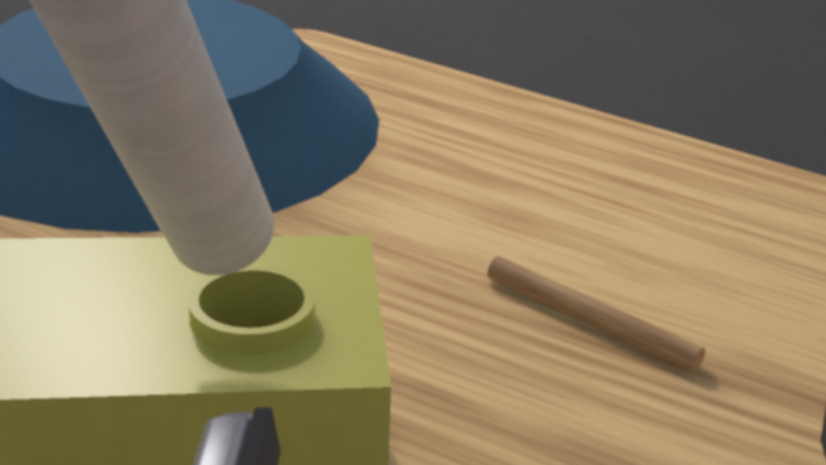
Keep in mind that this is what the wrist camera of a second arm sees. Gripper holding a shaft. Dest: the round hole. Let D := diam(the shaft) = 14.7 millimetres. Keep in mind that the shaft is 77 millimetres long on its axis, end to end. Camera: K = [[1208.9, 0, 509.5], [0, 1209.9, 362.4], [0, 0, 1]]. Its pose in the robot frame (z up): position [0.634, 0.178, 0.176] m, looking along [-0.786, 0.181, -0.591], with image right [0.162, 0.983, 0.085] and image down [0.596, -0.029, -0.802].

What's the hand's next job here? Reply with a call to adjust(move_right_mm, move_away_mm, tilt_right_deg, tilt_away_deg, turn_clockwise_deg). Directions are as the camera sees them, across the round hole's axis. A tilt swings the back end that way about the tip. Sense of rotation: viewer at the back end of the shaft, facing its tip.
adjust(3.6, -0.9, 12, 26, 0)
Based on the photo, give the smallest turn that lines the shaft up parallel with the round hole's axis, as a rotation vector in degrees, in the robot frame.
[-12, -27, 0]
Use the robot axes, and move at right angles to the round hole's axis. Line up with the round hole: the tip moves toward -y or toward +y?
+y
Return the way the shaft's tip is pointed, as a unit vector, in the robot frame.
[-0.44, 0.19, -0.87]
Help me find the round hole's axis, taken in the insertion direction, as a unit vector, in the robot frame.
[0.00, 0.00, -1.00]
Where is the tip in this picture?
(222, 229)
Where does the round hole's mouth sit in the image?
(251, 298)
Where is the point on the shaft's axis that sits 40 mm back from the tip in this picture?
(128, 37)
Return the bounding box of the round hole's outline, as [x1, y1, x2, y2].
[198, 270, 304, 327]
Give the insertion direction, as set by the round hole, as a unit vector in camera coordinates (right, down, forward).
[-0.09, 0.80, 0.59]
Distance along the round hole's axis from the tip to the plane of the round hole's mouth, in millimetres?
11 mm
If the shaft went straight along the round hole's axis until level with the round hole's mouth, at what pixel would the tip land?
(226, 295)
